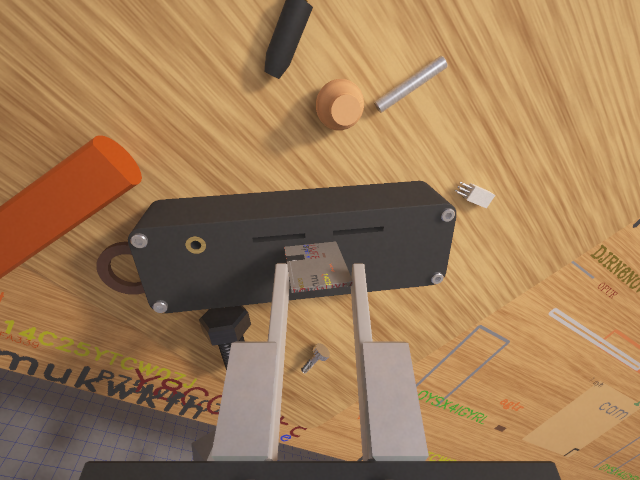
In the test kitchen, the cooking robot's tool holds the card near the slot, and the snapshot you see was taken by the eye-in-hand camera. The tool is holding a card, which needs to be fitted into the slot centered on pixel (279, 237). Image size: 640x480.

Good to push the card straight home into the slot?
No. Move the card 1.38 cm left and 0.41 cm towards the camera. Then push it straight in.
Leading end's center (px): (310, 245)
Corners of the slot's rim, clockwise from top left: (252, 237), (305, 233), (305, 238), (252, 242)
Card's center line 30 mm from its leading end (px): (321, 284)
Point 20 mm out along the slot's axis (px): (280, 261)
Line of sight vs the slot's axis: 28.6 deg
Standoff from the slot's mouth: 0.44 cm
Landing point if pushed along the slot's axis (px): (309, 241)
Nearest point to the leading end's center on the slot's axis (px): (279, 242)
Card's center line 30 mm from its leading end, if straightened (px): (319, 284)
